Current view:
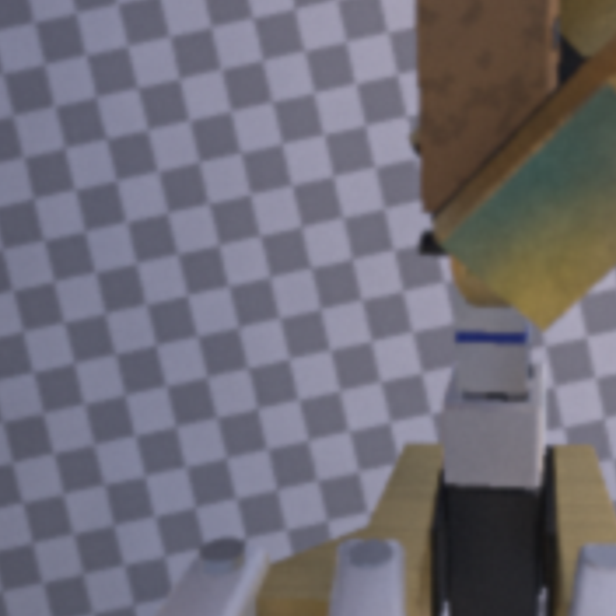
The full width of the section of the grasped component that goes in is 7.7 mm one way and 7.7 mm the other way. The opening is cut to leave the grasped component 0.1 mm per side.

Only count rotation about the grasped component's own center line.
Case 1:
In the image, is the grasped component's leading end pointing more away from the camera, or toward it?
away
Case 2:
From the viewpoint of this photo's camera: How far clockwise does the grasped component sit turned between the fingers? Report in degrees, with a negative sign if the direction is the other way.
15
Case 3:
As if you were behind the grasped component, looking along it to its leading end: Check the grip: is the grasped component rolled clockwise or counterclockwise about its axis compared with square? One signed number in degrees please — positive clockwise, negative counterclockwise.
15
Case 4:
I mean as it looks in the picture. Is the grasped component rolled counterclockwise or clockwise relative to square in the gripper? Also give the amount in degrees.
clockwise, 15°
